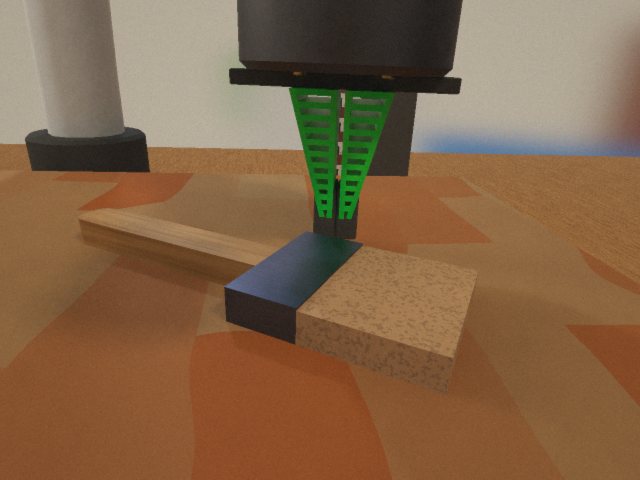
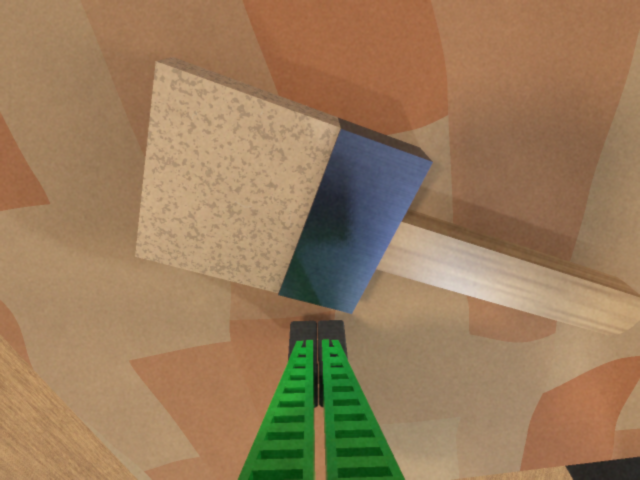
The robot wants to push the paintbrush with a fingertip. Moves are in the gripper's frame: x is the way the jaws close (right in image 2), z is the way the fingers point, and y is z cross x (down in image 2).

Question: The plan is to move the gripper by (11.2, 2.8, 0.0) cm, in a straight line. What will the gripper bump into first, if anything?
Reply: Nothing
